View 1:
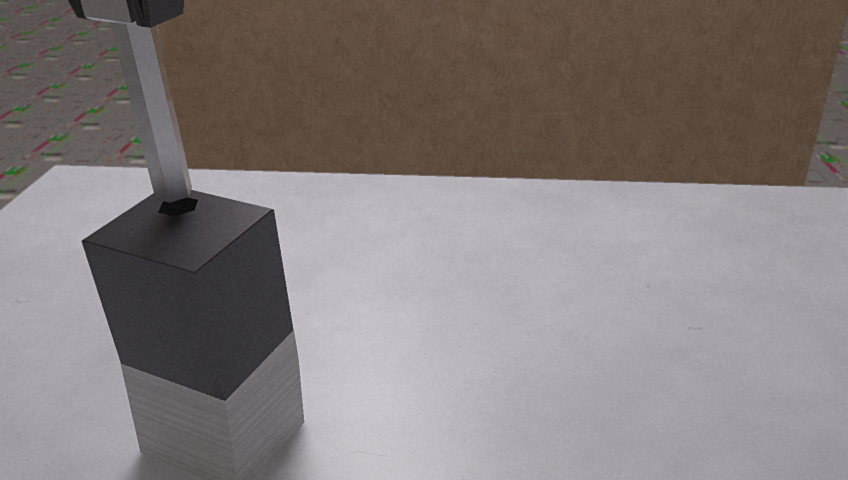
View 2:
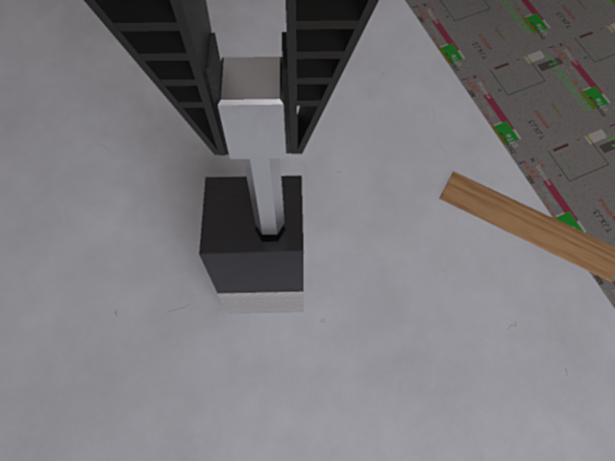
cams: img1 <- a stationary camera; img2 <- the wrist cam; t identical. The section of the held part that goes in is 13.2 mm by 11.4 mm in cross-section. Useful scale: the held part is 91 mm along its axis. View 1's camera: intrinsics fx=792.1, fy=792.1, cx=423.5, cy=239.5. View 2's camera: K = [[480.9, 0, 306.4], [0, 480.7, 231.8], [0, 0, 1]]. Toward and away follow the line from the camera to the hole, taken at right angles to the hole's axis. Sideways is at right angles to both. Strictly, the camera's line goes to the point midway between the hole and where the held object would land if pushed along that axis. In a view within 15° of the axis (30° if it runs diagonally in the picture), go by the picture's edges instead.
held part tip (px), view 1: (174, 194)
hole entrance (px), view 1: (178, 206)
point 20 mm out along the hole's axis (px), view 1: (166, 154)
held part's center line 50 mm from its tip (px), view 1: (140, 55)
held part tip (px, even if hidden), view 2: (269, 223)
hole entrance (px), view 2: (270, 229)
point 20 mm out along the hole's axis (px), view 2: (267, 208)
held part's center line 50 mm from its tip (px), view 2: (261, 160)
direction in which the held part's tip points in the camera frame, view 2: [-0.01, 0.45, 0.89]
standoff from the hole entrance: 4.8 mm
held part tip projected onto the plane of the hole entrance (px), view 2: (270, 228)
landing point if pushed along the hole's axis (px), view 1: (177, 206)
